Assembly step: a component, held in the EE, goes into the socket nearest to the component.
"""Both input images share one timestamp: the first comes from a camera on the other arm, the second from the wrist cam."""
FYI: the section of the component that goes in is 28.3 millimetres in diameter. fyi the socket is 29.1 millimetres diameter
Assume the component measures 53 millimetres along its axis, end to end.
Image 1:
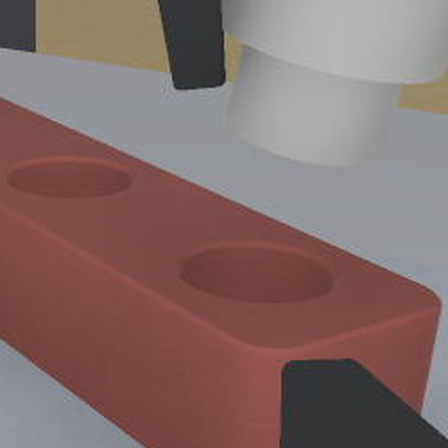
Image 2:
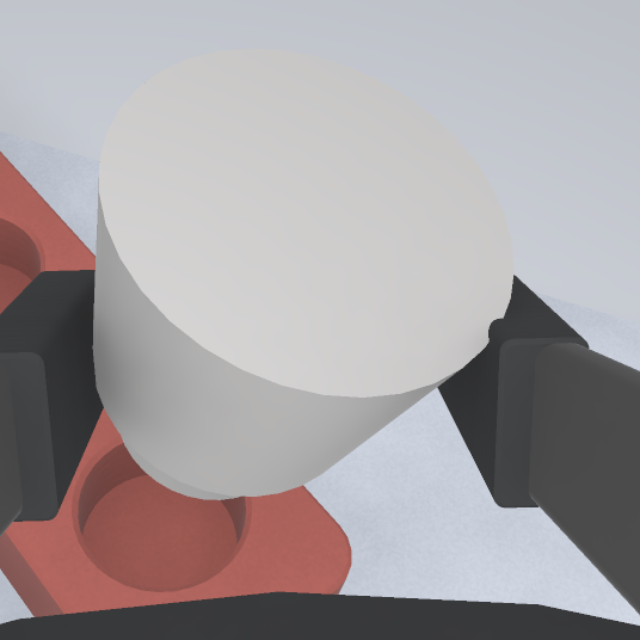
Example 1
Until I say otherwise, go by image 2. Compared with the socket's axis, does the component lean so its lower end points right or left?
left

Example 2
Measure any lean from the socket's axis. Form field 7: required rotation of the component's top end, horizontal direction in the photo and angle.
Left, 10°

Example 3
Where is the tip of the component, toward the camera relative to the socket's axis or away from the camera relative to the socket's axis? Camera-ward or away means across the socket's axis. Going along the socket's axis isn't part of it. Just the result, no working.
away

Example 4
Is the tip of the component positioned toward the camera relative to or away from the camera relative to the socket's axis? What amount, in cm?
0.37 cm away

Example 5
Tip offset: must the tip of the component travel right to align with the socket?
no

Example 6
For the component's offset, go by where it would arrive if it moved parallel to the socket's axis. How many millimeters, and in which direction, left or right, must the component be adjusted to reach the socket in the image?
5.3 mm, left

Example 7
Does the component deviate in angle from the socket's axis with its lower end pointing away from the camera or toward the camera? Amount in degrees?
3° away

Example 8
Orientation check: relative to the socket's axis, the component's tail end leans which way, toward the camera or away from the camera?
toward
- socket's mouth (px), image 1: (256, 269)
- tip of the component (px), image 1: (301, 136)
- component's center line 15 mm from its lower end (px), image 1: (326, 52)
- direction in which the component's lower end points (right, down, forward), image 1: [-0.17, 0.81, 0.56]
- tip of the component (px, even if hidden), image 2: (205, 417)
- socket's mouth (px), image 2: (163, 504)
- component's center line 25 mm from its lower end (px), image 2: (248, 334)
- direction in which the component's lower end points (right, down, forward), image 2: [-0.29, 0.53, 0.80]
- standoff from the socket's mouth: 2.46 cm
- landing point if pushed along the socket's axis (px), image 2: (195, 488)
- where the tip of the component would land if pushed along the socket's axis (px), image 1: (285, 265)

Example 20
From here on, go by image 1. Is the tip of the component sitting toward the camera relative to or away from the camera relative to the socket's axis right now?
away

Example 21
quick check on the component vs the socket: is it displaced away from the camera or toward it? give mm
away from the camera, 3.7 mm

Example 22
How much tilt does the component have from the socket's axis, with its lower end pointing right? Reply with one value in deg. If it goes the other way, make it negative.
-10

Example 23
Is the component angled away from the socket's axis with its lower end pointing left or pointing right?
left
